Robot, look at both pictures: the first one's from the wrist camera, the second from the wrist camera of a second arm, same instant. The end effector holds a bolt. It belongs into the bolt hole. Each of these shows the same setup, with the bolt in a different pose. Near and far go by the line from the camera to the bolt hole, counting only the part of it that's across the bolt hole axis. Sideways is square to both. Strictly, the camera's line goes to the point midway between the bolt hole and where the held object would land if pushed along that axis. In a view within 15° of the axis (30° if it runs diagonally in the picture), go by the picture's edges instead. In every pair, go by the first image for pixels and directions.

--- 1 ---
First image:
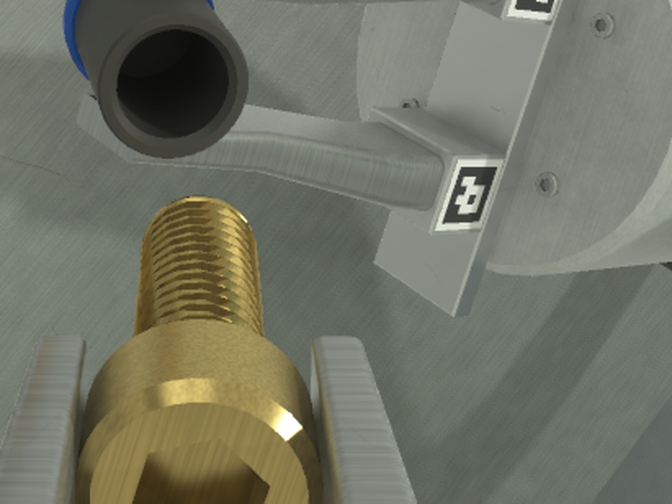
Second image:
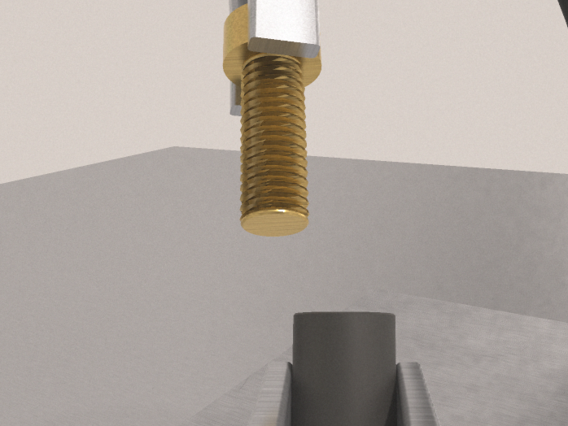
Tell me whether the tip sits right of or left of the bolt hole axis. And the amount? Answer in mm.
Left, 7 mm
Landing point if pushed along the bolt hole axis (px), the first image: (173, 189)

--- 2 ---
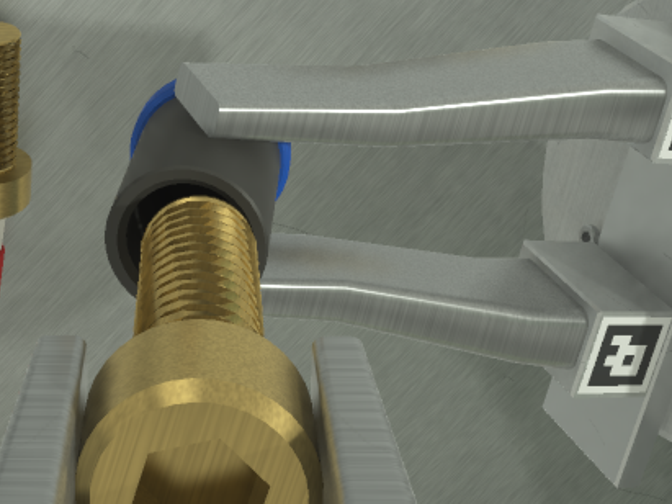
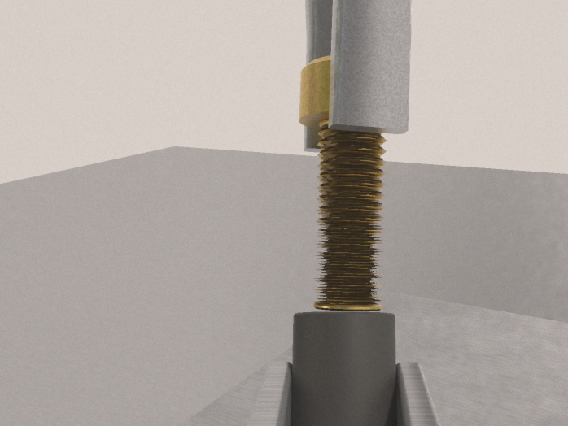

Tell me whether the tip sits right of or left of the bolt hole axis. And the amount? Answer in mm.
Right, 2 mm

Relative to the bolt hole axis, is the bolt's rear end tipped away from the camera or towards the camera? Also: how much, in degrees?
Towards, 1.5 degrees
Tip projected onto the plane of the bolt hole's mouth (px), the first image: (199, 243)

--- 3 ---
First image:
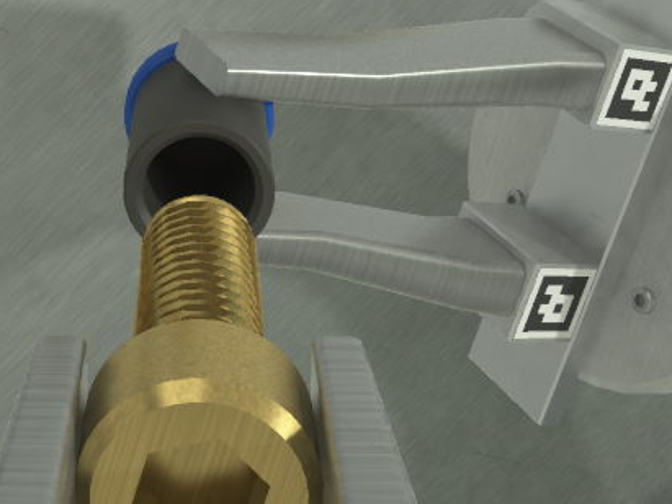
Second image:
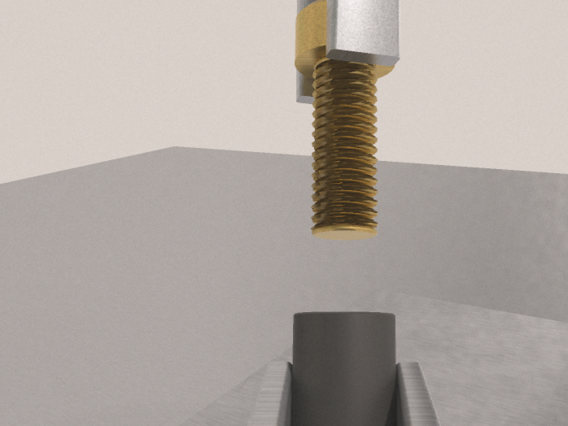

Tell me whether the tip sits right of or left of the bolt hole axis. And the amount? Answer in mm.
0 mm

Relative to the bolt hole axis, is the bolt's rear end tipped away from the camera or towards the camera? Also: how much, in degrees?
0.0 degrees
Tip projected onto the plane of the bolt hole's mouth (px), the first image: (199, 192)
